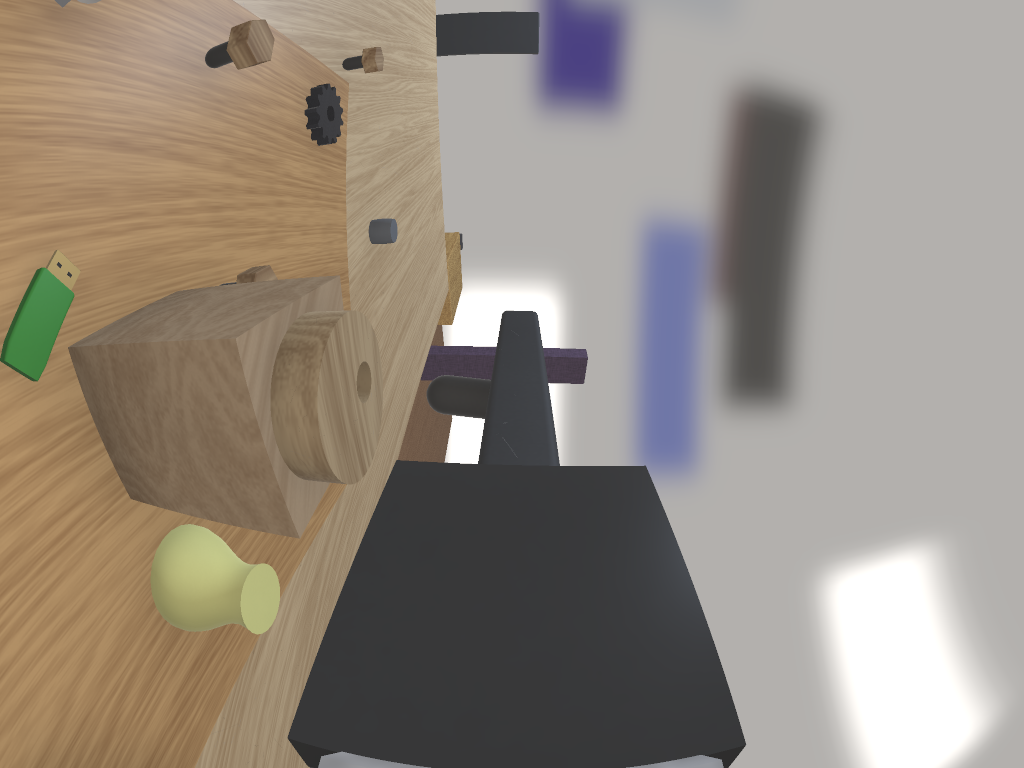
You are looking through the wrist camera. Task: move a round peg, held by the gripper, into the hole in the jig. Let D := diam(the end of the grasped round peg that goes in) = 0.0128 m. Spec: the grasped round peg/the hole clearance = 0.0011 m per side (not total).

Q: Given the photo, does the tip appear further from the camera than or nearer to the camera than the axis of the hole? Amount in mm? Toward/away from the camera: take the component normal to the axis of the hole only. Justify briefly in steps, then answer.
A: Tip at [427, 392], hole at [364, 382]
Gap along the axis ≈ 25.3 mm
Pushed straight in, it lands at [355, 390]
Its miss has a component of 8.7 px nearer to the camera
Scale that way ≈ 1.03 px/mm
Offset = 8.7 / 1.03 = 8.4 mm
=> Nearer, 8.4 mm

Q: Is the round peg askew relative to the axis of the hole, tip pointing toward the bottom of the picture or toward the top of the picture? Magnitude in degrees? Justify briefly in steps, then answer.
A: Tip at [427, 392]
10 mm back along its center line: [457, 396]
If it were straight, that would be at [457, 393]
The difference has a component of 2.7 px toward the bottom of the picture
At about 3.09 px/mm, that's 2.7 / 3.09 = 0.9 mm
Its rear end leans asin(0.9 / 10) = 5° that way, so its tip points toward the top of the picture
=> Up, 5 degrees
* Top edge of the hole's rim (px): [365, 361]
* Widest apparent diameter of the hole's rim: 42 px
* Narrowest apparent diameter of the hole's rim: 15 px
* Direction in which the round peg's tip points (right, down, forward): [-0.99, -0.11, -0.02]
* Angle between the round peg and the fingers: 90 degrees
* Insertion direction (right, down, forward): [-1.00, -0.02, 0.02]
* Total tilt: 6 degrees
